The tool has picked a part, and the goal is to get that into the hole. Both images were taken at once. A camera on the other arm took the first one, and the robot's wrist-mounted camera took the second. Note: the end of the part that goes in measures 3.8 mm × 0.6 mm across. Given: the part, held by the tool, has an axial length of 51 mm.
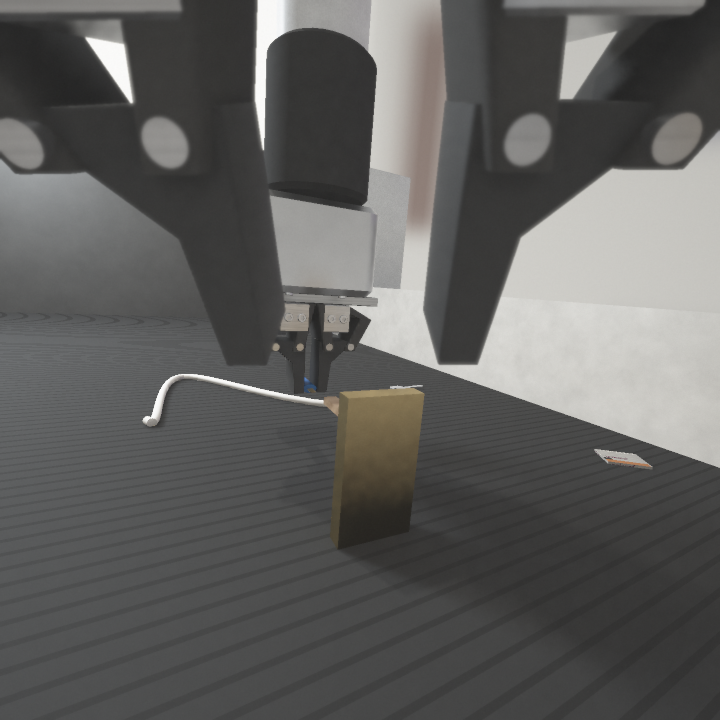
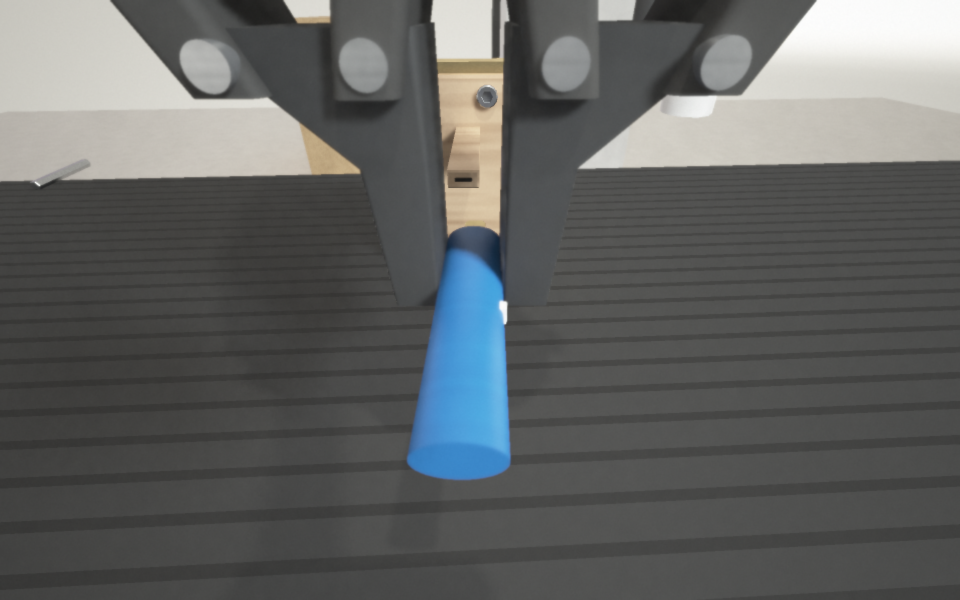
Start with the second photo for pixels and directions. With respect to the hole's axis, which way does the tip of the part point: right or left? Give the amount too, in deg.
Right, 1 degree
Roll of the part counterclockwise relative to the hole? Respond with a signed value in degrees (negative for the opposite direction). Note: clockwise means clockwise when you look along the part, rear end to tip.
0
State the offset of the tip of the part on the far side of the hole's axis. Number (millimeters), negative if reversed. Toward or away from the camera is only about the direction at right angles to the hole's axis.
1
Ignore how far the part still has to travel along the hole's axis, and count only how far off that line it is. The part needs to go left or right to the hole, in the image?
Left
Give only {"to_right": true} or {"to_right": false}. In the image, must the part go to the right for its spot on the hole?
{"to_right": false}
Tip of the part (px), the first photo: (313, 392)
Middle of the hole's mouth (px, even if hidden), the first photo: (329, 399)
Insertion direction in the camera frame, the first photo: [0.43, 0.20, -0.88]
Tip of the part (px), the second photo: (475, 221)
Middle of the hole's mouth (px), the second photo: (463, 179)
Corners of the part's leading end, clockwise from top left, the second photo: (468, 220), (482, 220), (482, 222), (468, 222)
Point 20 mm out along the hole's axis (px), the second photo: (459, 215)
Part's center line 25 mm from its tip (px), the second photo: (470, 296)
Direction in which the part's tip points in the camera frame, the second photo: [0.02, -0.58, 0.81]
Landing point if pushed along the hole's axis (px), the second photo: (476, 184)
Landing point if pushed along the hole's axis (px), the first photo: (324, 401)
